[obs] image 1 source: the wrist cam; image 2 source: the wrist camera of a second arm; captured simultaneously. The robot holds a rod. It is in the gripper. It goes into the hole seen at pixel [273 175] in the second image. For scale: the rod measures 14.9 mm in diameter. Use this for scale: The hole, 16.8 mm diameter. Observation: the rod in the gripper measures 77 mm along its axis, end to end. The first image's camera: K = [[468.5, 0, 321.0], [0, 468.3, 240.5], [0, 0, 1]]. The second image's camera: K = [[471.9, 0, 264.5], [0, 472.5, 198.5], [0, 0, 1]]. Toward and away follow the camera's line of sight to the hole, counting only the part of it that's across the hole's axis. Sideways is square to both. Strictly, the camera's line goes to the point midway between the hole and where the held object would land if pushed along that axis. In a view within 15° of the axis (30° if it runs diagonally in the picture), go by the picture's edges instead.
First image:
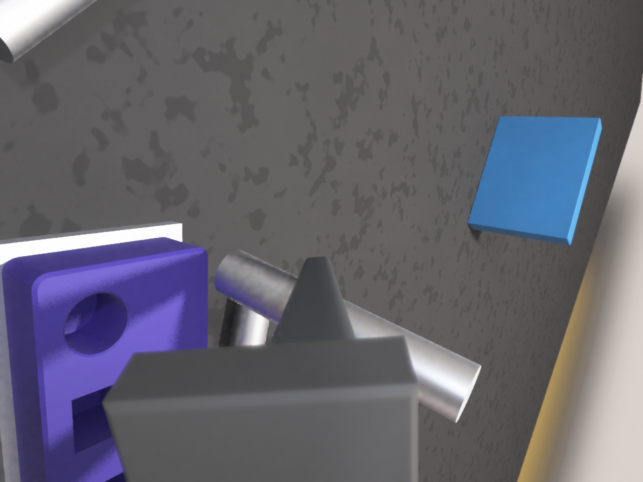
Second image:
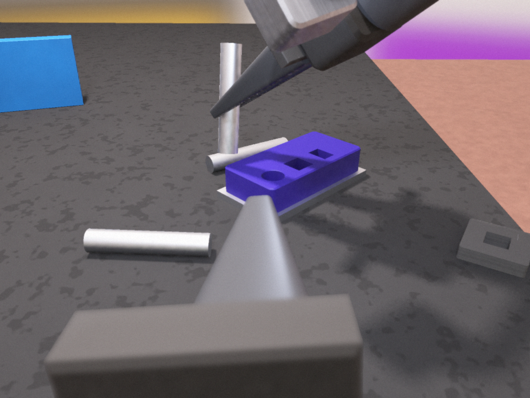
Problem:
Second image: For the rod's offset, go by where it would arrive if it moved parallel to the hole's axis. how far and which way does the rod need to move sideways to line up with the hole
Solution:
32.6 mm right
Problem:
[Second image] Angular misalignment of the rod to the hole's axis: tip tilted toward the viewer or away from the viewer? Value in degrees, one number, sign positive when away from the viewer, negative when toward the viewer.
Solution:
-14
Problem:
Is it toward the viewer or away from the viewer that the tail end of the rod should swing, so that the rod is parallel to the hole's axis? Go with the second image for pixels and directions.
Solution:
toward
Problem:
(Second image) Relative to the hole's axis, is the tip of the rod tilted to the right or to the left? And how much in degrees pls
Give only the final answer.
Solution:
3° left
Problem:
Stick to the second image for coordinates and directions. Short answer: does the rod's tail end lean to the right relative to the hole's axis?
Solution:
yes
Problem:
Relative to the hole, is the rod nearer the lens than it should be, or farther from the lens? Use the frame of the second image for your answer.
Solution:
Farther
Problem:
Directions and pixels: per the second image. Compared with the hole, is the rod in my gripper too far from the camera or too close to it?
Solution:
It's too far from the camera.
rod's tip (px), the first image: (231, 272)
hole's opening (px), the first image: (98, 324)
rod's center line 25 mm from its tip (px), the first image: (296, 305)
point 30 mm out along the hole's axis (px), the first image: (163, 362)
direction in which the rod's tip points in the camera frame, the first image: [-0.83, -0.35, 0.43]
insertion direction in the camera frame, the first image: [-0.78, -0.18, 0.61]
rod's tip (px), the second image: (227, 152)
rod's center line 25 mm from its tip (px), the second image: (229, 118)
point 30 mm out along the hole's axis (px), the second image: (273, 135)
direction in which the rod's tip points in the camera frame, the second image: [-0.05, 0.96, 0.26]
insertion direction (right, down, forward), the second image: [-0.01, 0.87, 0.49]
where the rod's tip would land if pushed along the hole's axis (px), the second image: (228, 162)
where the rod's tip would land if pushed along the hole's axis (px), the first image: (214, 266)
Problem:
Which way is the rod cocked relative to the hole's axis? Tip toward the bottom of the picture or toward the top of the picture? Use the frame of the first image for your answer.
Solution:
up
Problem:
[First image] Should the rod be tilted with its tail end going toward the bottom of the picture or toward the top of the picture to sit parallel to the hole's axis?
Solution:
up
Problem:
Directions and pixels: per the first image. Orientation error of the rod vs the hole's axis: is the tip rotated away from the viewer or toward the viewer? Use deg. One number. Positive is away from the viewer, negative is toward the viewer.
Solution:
-13
